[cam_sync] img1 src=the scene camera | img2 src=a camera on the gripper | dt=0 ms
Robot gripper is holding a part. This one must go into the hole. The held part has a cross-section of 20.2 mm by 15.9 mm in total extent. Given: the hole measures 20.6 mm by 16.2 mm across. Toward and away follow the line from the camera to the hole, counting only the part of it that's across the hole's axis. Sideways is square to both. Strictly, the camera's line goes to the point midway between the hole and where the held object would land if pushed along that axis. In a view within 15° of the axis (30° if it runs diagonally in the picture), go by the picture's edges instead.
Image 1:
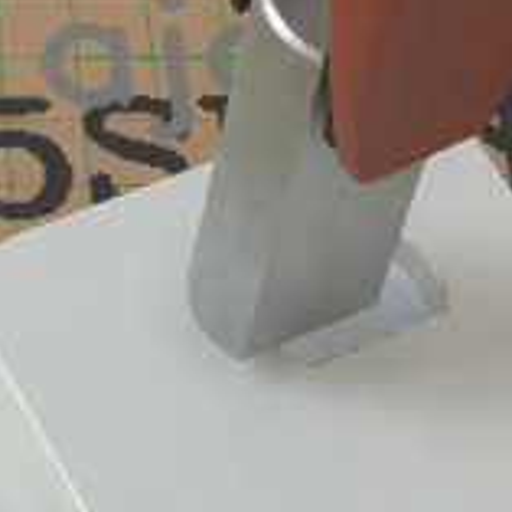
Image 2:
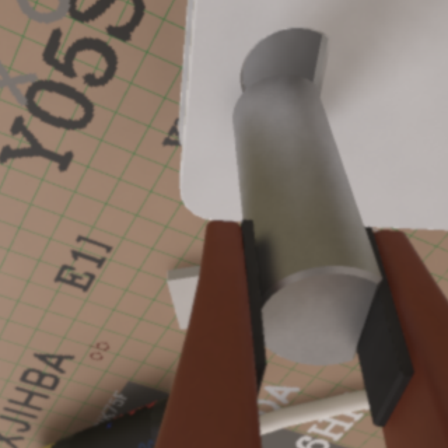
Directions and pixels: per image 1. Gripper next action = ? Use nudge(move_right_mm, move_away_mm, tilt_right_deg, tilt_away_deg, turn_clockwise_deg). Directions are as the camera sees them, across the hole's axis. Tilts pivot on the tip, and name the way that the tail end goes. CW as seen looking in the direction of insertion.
nudge(6.7, 5.0, 3, 1, 0)

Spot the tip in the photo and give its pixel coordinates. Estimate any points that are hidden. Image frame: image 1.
(280, 295)

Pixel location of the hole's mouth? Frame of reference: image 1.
(349, 293)

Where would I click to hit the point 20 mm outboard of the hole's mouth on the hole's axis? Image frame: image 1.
(392, 189)

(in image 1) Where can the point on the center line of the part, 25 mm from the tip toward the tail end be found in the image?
(319, 160)

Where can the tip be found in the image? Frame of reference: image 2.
(280, 115)

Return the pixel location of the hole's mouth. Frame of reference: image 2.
(292, 75)

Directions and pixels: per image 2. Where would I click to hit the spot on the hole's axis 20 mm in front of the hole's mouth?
(311, 126)

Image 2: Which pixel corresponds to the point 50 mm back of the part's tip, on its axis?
(323, 304)

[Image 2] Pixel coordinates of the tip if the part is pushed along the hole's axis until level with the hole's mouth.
(279, 109)

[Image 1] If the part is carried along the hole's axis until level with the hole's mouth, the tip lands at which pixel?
(276, 306)

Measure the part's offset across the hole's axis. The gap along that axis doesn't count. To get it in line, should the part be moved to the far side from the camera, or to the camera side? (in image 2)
To the camera side, 7 mm.

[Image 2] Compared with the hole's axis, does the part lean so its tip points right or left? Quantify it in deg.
right, 2°

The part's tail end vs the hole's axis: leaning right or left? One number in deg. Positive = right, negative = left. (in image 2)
-2
